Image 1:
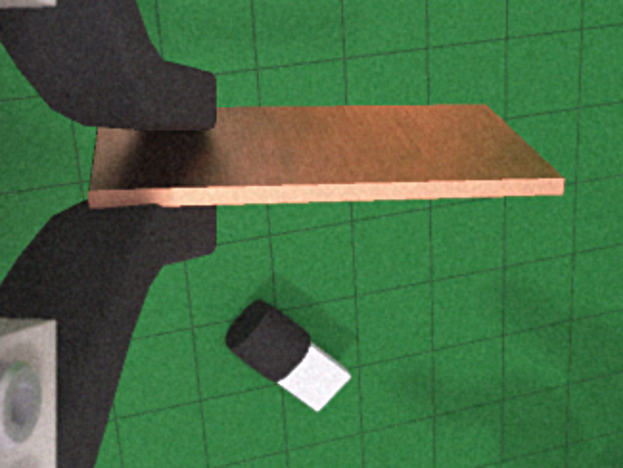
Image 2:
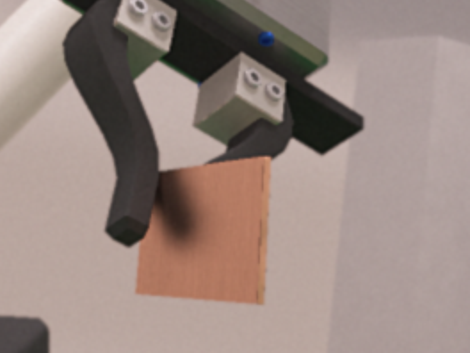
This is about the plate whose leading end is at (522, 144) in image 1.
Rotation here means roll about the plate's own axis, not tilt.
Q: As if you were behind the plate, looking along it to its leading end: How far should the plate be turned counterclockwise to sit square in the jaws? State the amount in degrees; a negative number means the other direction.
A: 20

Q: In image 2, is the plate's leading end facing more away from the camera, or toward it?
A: Toward
